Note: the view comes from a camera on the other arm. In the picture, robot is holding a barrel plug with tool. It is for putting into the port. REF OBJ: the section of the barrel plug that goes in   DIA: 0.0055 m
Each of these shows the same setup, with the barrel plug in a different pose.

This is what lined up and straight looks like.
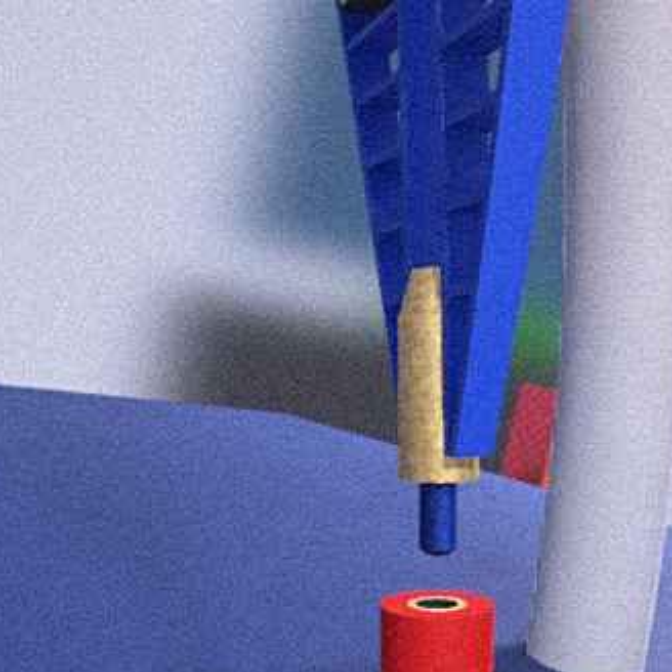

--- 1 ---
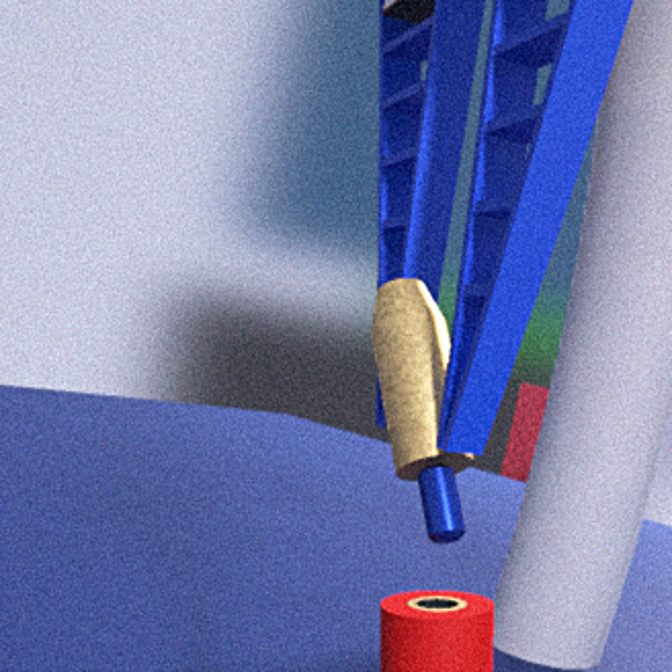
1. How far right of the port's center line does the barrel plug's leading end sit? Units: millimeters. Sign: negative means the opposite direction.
1
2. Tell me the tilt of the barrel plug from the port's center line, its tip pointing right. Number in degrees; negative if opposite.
11
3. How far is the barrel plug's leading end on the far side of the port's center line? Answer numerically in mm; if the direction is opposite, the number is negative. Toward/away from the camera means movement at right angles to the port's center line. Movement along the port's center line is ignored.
-2
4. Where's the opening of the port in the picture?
(437, 603)
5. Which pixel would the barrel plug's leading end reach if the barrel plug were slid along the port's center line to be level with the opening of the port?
(447, 607)

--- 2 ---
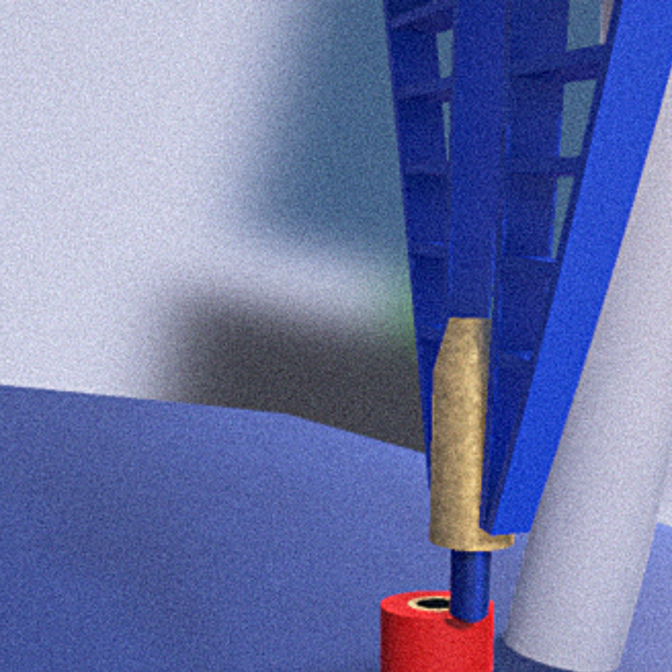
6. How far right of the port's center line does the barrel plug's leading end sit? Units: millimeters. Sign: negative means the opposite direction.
4
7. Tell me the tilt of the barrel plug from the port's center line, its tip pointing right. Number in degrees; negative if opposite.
-1
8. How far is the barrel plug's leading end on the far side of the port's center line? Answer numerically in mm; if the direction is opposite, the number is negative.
-9
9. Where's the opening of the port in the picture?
(437, 603)
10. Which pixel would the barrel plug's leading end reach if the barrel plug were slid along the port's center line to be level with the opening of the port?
(468, 620)

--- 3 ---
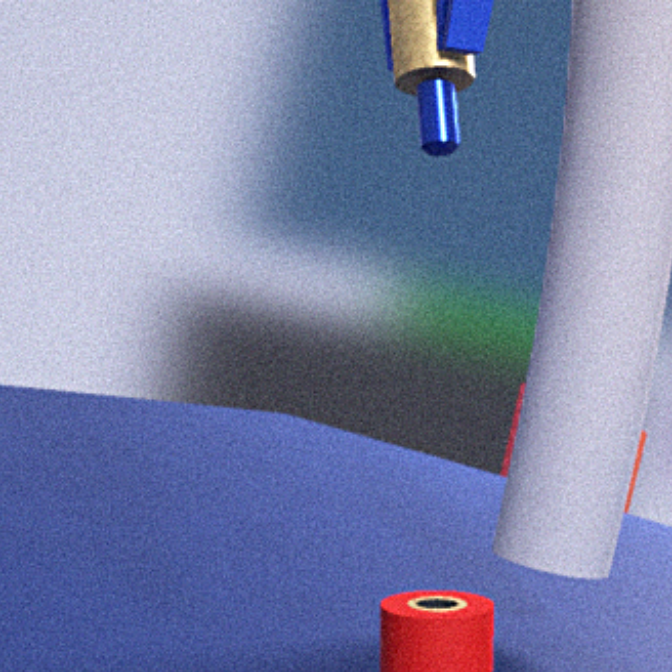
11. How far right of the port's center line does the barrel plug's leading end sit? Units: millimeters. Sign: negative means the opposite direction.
0
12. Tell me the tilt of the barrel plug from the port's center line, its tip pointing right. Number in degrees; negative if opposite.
4
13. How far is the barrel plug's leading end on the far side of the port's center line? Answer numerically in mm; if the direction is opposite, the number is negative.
-2
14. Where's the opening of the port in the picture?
(437, 603)
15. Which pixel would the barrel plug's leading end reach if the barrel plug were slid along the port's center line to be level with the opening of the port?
(440, 606)

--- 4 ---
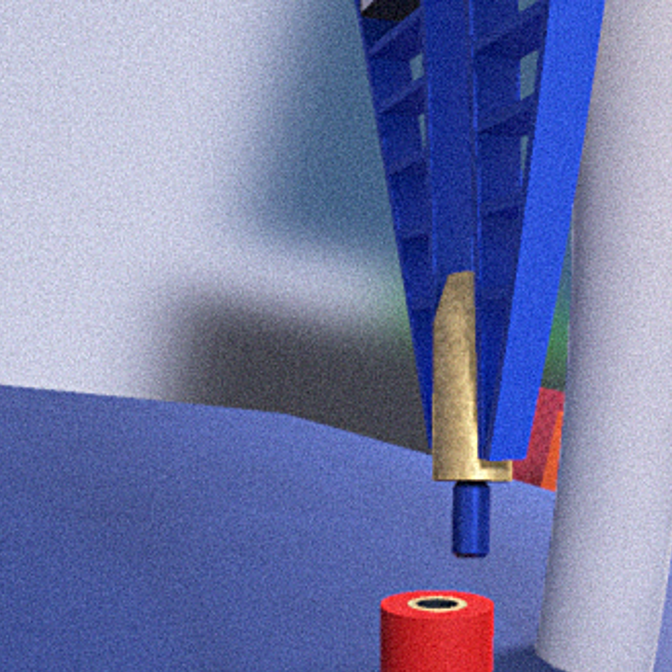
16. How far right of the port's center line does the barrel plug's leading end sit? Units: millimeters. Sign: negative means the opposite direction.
5
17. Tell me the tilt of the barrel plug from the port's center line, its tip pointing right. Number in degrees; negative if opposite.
0
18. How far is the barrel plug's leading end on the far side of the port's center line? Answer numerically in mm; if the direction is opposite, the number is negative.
-2
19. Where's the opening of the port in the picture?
(437, 603)
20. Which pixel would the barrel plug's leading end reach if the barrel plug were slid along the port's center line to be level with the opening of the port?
(469, 607)

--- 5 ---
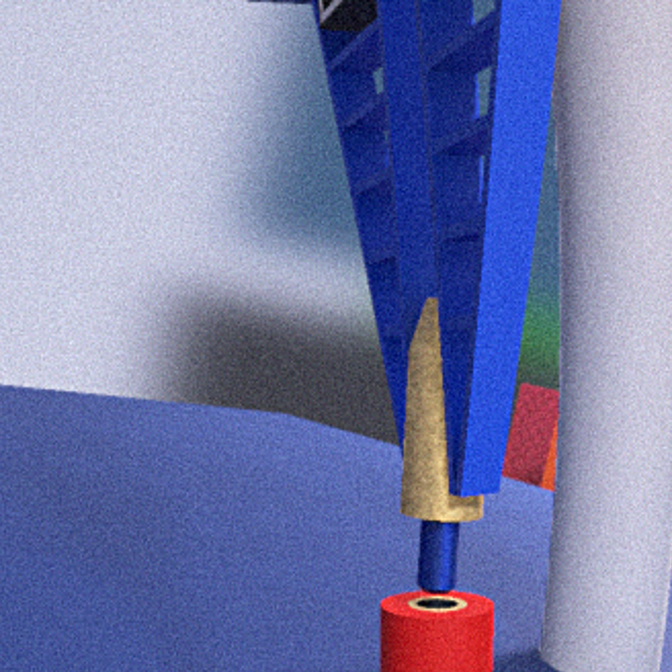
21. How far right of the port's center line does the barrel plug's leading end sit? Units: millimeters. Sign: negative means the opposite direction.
0
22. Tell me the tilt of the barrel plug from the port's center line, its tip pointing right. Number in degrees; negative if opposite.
-3
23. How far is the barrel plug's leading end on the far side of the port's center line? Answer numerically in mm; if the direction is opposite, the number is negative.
-5
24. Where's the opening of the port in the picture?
(437, 603)
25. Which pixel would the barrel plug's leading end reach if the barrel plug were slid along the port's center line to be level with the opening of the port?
(435, 612)
